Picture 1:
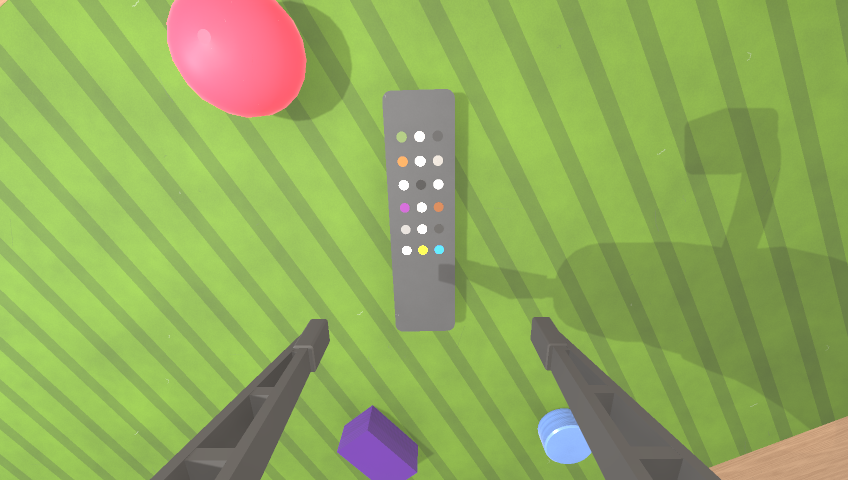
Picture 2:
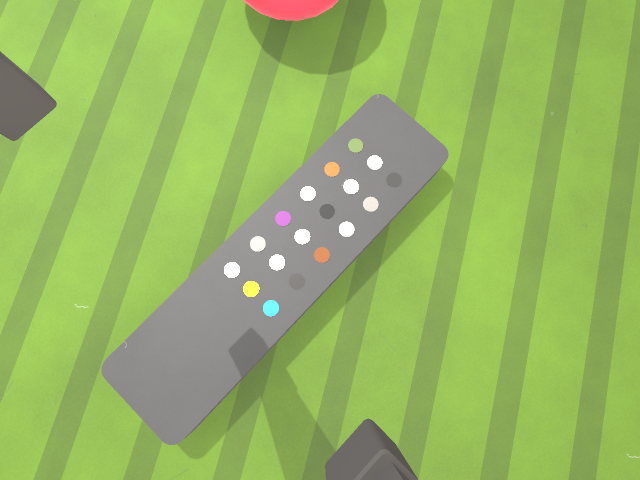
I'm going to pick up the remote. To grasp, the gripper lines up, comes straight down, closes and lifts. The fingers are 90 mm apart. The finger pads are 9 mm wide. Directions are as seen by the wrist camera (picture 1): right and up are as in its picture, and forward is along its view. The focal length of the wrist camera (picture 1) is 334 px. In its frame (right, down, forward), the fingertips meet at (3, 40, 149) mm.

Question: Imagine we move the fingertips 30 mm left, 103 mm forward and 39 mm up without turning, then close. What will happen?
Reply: A finger hits the remote on the way in.

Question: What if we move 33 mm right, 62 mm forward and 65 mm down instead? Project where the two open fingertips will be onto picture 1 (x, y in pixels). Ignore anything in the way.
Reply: (408, 406) and (551, 406)

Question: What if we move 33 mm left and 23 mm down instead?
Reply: (256, 381) and (457, 380)

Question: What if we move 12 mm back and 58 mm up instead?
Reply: (320, 198) and (540, 195)

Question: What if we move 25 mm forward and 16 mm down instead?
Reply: (342, 348) and (515, 347)

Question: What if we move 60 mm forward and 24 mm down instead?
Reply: (356, 343) and (499, 342)

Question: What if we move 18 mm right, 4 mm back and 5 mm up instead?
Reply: (367, 321) and (575, 319)

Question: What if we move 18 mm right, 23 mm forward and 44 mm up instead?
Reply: (376, 232) and (551, 230)
